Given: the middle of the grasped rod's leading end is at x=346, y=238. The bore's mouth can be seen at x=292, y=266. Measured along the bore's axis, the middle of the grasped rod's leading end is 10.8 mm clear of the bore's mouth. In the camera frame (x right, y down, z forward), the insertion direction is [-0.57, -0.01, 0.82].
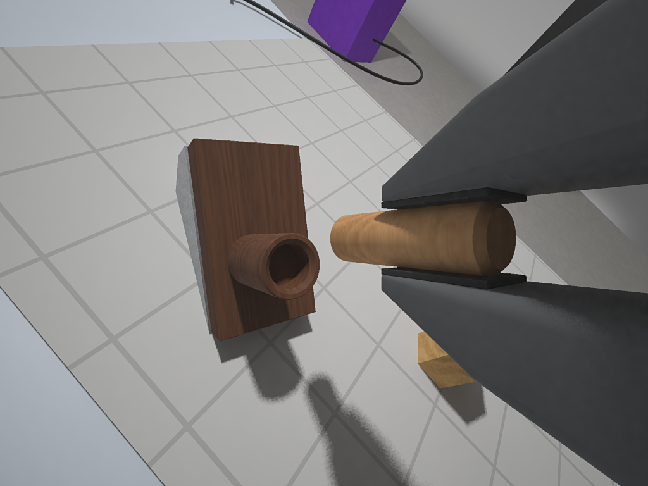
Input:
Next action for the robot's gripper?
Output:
Move the grasped rod 9.8 mm toward the bottom of the picture and 11.7 mm nearer to the camera. Then push it straight in.
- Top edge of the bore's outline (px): x=294, y=243
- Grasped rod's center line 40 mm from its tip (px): x=477, y=238
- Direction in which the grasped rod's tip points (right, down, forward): [-0.57, -0.01, 0.82]
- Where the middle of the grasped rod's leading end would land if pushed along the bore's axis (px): x=326, y=238
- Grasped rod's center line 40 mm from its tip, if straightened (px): x=477, y=238
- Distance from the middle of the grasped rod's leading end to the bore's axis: 15.2 mm
